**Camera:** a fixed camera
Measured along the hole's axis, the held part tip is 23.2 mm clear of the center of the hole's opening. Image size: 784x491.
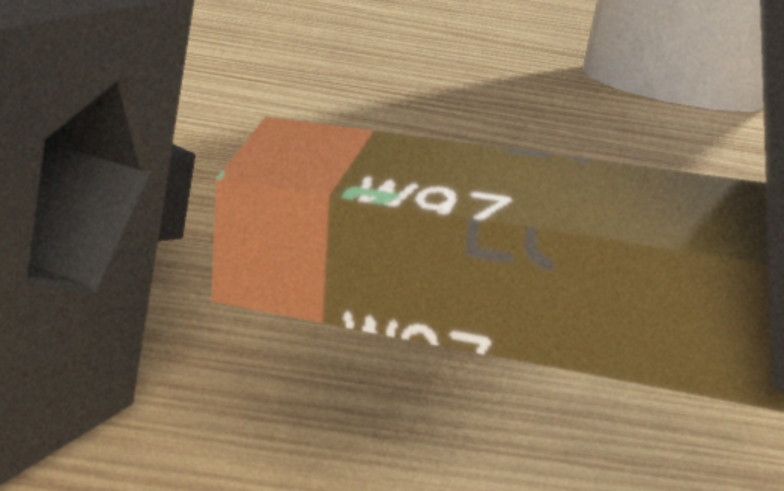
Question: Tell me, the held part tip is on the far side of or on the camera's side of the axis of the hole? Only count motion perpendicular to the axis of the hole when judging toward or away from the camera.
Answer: camera's side

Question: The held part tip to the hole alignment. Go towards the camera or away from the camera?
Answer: away

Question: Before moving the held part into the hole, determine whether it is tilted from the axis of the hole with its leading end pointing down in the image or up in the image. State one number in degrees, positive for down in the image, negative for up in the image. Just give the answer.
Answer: +7

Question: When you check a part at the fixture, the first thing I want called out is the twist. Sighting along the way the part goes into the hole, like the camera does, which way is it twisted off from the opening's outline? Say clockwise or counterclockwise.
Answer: counterclockwise

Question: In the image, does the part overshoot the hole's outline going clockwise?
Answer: No.
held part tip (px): [249, 218]
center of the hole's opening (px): [90, 193]
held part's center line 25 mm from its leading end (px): [443, 250]
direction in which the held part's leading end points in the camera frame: [-0.88, -0.13, 0.46]
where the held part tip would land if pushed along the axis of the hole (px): [93, 171]
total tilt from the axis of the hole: 7°
